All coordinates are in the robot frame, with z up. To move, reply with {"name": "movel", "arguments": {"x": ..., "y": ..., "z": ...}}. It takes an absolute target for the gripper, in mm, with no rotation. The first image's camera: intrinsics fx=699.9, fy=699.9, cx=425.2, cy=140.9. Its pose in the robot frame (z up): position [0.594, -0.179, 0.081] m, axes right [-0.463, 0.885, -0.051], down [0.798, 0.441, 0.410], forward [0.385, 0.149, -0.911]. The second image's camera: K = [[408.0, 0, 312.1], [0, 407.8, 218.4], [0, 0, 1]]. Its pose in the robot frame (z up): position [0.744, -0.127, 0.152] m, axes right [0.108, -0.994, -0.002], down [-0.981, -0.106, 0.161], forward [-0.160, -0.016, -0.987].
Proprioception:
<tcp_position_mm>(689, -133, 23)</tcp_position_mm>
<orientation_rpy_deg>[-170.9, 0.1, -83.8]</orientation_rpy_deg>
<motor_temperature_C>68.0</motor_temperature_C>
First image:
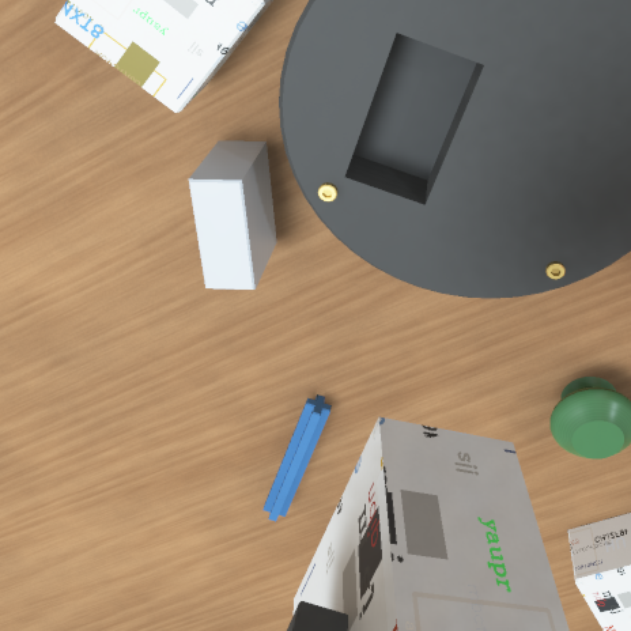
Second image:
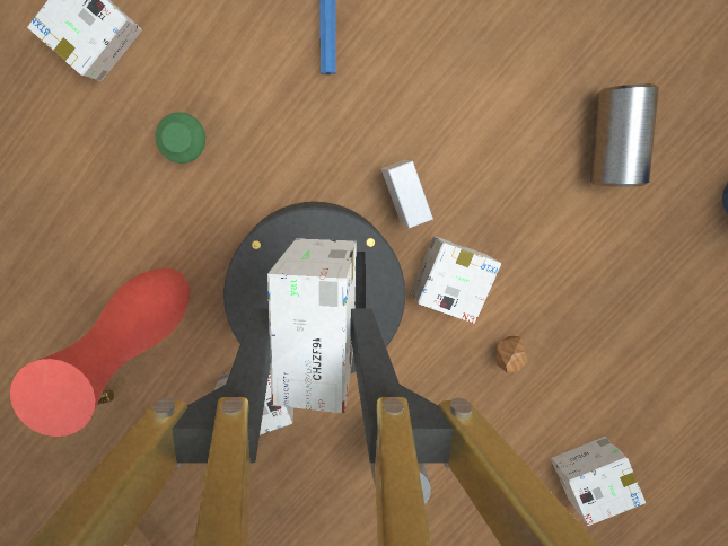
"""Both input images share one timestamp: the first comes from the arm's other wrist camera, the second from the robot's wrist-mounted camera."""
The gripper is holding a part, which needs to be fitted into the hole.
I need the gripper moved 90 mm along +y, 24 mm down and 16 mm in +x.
{"name": "movel", "arguments": {"x": 705, "y": -43, "z": -1}}

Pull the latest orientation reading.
[-170.9, 0.1, -83.8]
